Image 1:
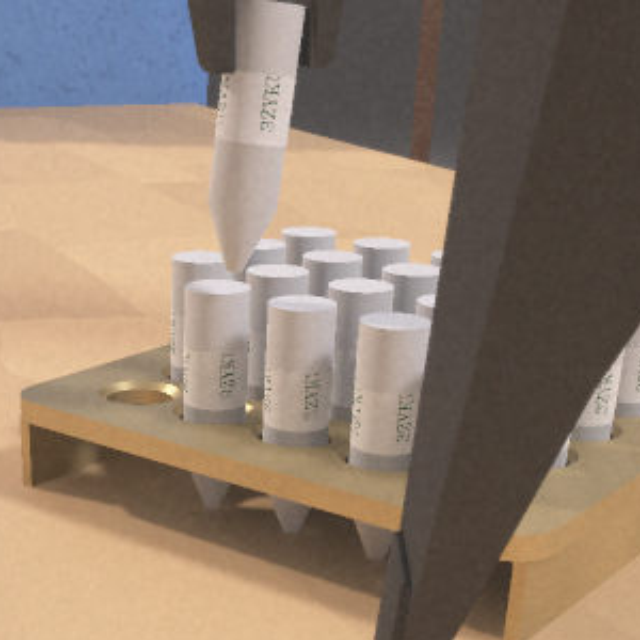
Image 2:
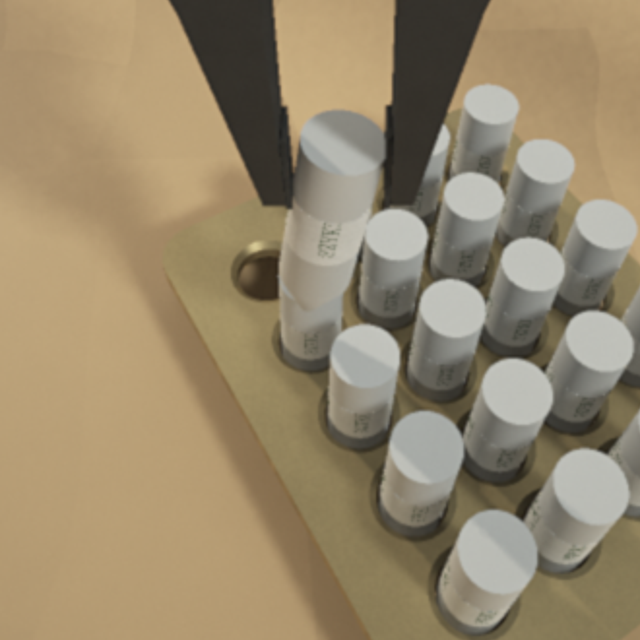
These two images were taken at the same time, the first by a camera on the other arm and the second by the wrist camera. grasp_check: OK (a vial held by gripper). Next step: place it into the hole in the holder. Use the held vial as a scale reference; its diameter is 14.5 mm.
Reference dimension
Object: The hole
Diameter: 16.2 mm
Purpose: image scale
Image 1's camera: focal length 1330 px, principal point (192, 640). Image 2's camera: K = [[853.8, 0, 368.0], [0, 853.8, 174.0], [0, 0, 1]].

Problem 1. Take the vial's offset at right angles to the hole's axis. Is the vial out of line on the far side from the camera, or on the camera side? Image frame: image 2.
On the camera side, 30.8 mm.

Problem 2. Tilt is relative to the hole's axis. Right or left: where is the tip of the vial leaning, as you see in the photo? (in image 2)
left

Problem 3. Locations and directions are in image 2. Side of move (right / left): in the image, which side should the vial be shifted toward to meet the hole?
Left

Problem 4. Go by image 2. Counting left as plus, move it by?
8.9 mm

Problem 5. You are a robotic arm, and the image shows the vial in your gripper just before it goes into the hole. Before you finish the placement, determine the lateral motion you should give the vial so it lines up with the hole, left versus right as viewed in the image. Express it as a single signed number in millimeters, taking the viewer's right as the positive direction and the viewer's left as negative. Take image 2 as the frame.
-8.9 mm
